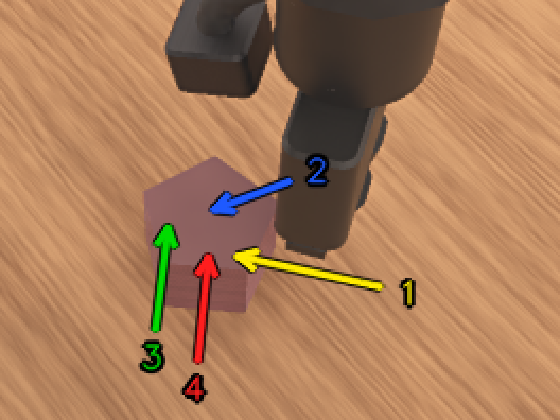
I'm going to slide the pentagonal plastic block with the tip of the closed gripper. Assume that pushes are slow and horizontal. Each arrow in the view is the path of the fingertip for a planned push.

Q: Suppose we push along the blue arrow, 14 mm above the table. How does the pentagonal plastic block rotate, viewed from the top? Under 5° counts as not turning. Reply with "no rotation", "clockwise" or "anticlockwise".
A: anticlockwise
